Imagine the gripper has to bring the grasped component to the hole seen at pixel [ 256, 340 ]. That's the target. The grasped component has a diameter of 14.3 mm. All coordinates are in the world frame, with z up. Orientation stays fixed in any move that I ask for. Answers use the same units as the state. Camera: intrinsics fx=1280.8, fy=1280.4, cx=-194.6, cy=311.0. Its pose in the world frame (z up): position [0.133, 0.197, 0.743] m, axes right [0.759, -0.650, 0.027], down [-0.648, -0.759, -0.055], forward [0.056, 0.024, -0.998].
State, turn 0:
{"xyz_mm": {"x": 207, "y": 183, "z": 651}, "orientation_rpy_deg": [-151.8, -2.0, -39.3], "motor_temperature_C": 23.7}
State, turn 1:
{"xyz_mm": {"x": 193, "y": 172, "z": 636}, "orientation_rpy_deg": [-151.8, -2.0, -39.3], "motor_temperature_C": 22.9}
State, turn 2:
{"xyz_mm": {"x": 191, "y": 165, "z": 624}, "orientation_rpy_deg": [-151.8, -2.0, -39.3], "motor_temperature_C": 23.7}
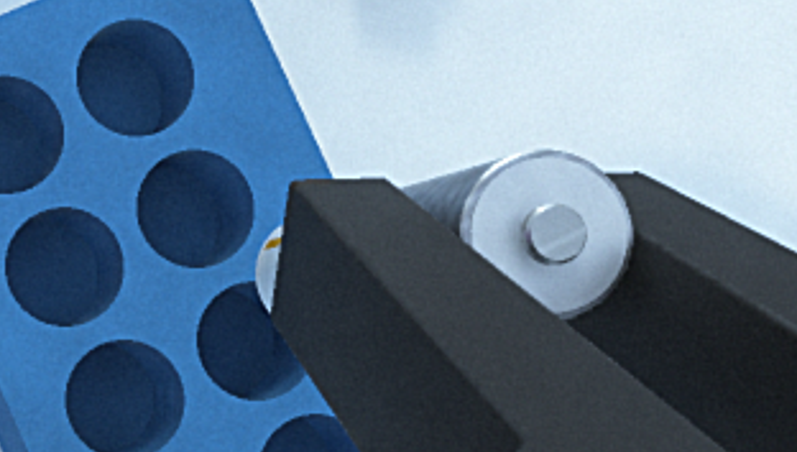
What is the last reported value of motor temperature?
23.7 C
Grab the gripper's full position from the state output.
{"x": 191, "y": 165, "z": 624}
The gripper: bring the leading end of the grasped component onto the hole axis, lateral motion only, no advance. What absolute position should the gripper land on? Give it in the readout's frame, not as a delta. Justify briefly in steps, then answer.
Now at {"x": 191, "y": 165, "z": 624}
Move by {"x": -5, "y": -5, "z": 0}
x: 191 - 5 = 186
y: 165 - 5 = 160
z: 624 + 0 = 624
Answer: {"x": 186, "y": 160, "z": 624}
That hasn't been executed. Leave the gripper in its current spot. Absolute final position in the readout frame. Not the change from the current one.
{"x": 191, "y": 165, "z": 624}
